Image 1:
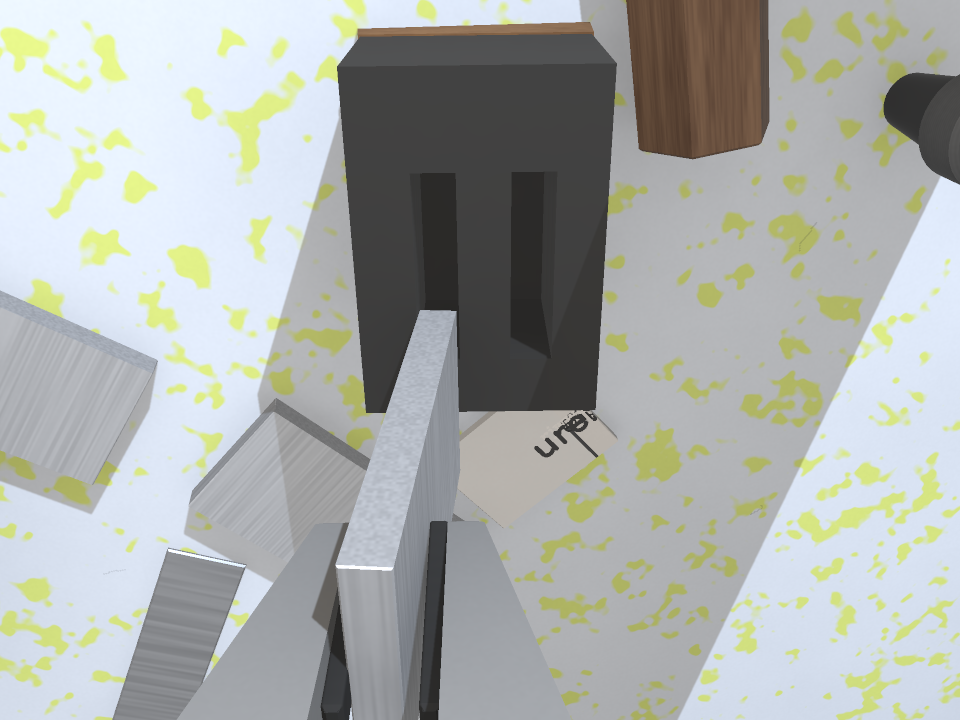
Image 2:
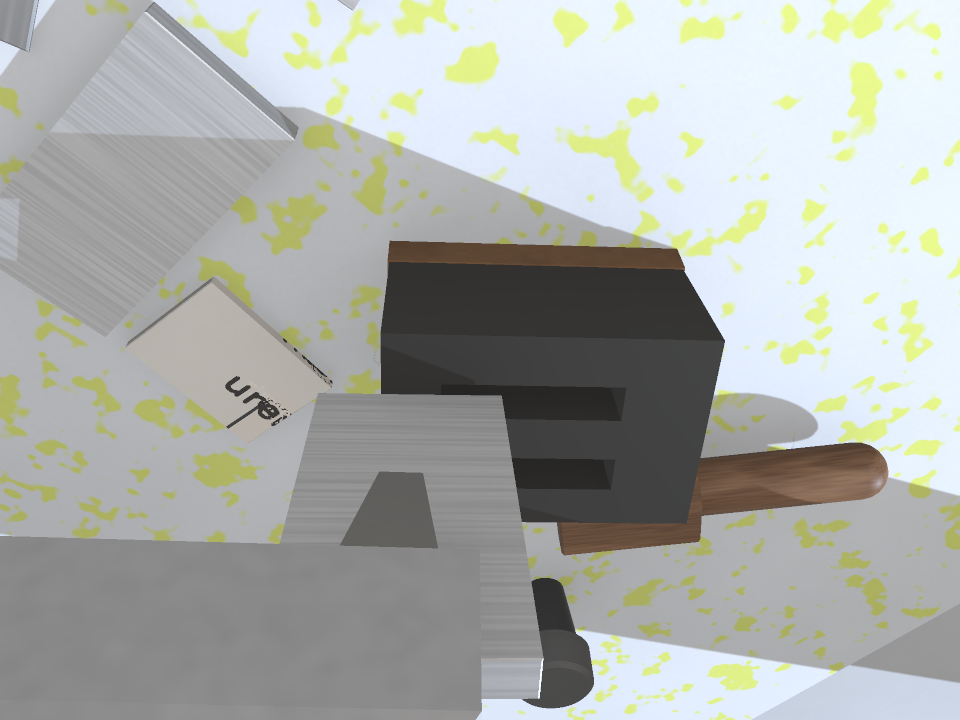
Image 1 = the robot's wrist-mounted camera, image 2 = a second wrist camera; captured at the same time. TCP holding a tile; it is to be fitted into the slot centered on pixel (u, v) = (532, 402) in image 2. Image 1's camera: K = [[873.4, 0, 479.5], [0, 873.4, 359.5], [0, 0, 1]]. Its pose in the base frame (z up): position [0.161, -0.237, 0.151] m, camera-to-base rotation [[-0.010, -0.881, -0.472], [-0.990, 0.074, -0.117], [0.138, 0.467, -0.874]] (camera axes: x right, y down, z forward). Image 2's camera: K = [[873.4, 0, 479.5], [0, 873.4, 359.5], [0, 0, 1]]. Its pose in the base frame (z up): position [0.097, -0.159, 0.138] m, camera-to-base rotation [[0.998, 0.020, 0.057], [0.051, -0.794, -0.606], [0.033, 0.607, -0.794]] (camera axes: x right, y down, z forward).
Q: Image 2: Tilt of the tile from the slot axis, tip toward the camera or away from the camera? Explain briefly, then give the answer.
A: Tip at (410, 409)
10 mm back along its center line: (408, 442)
If it were straight, that would be at (408, 447)
The difference has a component of 4.9 px toward the camera
At about 5.74 px/mm, that's 4.9 / 5.74 = 0.9 mm
Its rear end leans asin(0.9 / 10) = 5° that way, so its tip points away from the camera
=> Away
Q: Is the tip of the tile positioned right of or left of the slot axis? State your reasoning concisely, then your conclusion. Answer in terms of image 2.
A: Tip at (410, 409), slot at (532, 402)
Gap along the axis ≈ 2.0 mm
Pushed straight in, it lands at (410, 401)
Its miss has a component of 121.9 px left
Scale that way ≈ 6.42 px/mm
Offset = 121.9 / 6.42 = 19.0 mm
=> Left
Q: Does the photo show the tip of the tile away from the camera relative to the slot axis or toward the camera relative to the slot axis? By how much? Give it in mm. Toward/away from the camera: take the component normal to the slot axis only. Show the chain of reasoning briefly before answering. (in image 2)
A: Image 2: tip at (410, 409), slot at (532, 402)
Image 1: tip at (441, 393), slot at (436, 271)
Let g be the gap along the axis, d the offset away from image 2's camera, and s the offset to the right in image 2
s ≈ -19.0 mm
In image 2 it looks -2.1 mm out along the axis: 0.55 g + 0.83 d + 0.11 s = -2.1
In image 1 it looks 2.5 mm across the axis (right is positive): 0.98 d - 0.21 s = 2.5
Solving: g = 2.3 mm, d = -1.5 mm
=> 1.5 mm toward
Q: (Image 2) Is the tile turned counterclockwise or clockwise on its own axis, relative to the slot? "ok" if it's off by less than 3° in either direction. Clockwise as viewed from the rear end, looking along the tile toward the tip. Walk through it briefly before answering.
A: Across its tip, its midline runs from (318, 407) to (500, 410)
Matched to the slot, that would run from (318, 407) to (500, 410)
So it's rolled about 0°
=> ok
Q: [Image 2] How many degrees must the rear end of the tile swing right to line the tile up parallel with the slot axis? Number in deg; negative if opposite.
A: -1
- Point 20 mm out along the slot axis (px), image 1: (430, 333)
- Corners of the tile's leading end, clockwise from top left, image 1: (420, 309), (456, 310), (460, 469), (427, 468)
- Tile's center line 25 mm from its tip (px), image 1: (418, 492)
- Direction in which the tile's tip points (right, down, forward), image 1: [0.08, -0.46, 0.88]
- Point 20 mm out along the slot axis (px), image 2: (546, 482)
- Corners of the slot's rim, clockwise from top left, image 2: (441, 384), (626, 387), (621, 420), (440, 418)
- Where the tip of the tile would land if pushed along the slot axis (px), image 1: (441, 386)
